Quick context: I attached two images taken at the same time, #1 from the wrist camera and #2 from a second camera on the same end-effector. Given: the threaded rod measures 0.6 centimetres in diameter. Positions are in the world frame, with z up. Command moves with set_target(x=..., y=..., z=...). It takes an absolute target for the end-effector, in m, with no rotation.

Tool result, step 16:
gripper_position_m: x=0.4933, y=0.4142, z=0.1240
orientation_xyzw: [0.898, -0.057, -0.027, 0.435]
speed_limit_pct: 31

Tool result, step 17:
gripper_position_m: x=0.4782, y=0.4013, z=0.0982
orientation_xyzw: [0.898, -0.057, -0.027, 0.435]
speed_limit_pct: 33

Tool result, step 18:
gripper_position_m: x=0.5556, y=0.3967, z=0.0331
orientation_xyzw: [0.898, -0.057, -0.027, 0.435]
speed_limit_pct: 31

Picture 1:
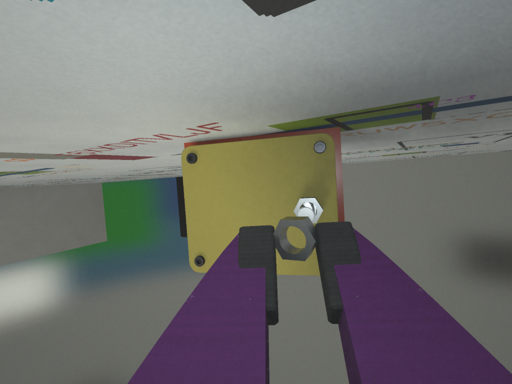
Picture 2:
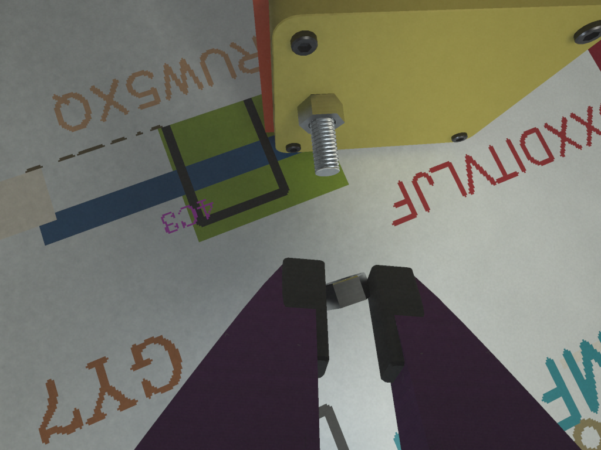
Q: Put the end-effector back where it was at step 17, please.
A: set_target(x=0.4782, y=0.4013, z=0.0982)
